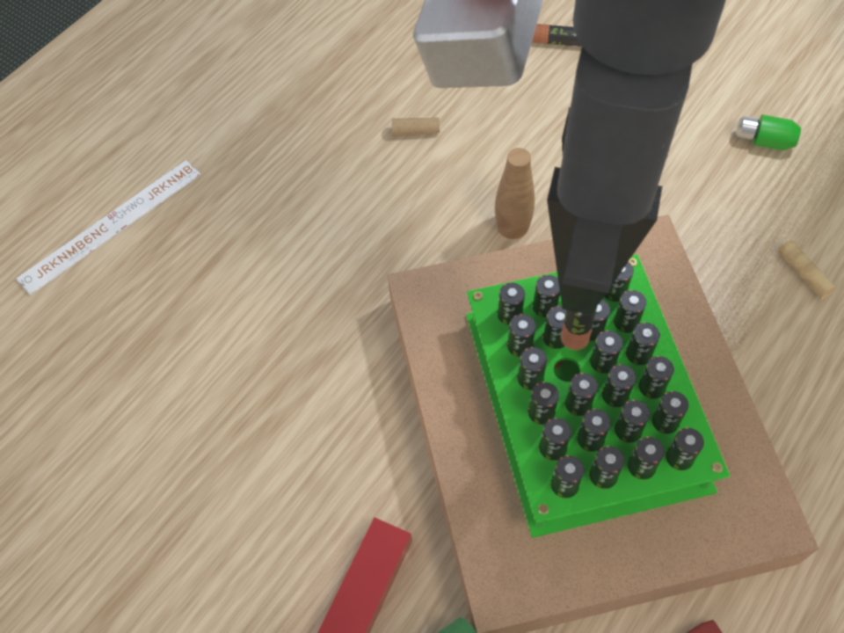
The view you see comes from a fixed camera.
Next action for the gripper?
It's lined up and straight, so push it straight in.
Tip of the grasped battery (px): (574, 337)
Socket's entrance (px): (567, 369)
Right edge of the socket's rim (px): (580, 372)
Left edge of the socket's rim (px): (553, 366)
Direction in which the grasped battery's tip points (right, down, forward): [0.03, 0.49, 0.87]
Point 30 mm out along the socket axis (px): (573, 344)
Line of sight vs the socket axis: 26.7°
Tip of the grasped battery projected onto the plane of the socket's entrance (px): (567, 369)
